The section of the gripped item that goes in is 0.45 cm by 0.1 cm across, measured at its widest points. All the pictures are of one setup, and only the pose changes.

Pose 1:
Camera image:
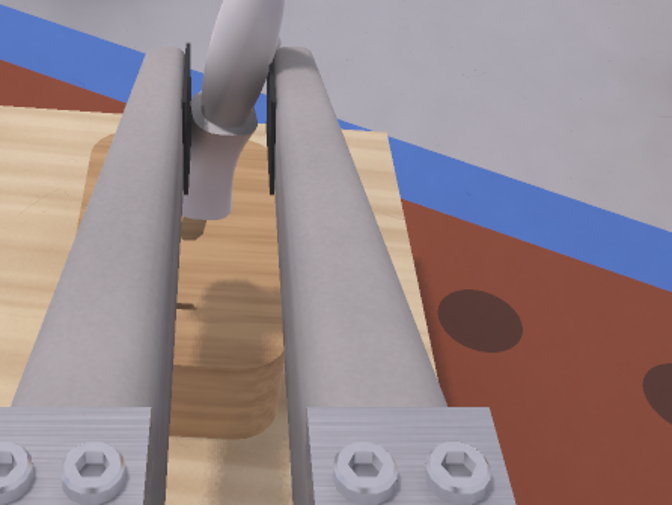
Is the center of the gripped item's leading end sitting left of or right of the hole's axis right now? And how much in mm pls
0 mm
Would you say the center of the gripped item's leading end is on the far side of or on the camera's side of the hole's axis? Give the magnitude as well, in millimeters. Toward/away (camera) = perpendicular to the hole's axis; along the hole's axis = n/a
Far side, 3 mm
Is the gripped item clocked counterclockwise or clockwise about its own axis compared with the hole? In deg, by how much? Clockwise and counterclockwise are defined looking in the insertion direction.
Counterclockwise, 9.5°
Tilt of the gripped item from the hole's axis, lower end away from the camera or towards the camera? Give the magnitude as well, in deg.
Away, 5.2°
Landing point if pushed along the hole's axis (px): (183, 295)
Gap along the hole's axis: 14 mm

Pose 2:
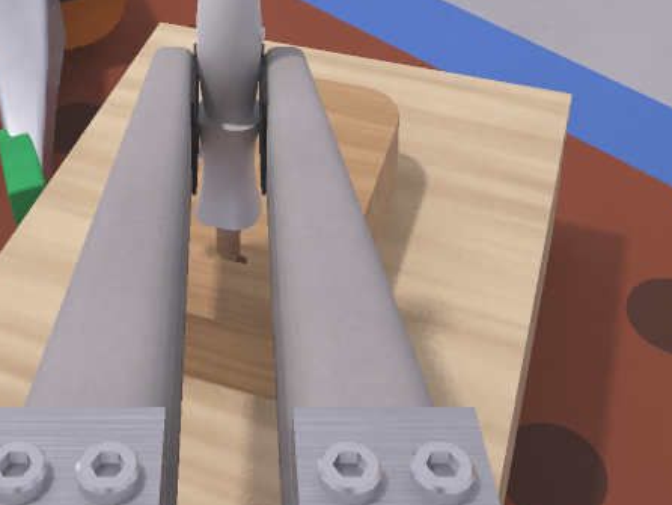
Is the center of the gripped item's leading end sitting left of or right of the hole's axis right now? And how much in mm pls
Left, 1 mm
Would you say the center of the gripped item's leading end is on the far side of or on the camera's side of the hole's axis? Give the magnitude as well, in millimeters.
Camera's side, 3 mm
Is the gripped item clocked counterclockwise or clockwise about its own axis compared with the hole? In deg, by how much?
Counterclockwise, 4.8°
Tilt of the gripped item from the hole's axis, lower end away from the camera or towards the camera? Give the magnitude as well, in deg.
Towards, 8.9°
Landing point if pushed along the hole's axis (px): (230, 270)
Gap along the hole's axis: 3 mm

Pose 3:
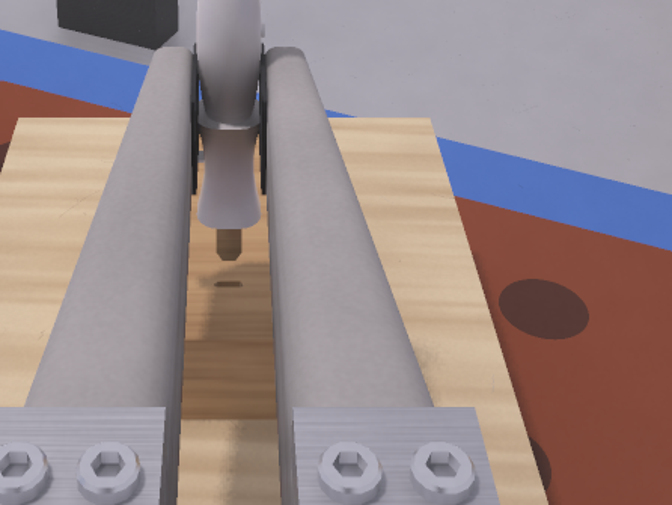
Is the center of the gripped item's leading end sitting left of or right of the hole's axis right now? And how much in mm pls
0 mm
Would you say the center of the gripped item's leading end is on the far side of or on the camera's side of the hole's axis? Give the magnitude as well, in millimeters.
0 mm
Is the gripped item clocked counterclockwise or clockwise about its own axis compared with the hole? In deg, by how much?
0.0°
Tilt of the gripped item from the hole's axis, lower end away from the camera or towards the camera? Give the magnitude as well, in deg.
0.0°
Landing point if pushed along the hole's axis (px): (229, 283)
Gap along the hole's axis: 5 mm
